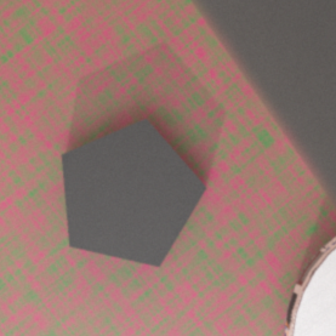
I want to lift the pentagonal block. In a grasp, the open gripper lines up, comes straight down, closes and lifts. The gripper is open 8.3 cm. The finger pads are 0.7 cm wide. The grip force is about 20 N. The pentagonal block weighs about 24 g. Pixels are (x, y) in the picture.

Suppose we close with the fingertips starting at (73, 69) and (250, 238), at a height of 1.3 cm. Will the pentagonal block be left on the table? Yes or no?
No
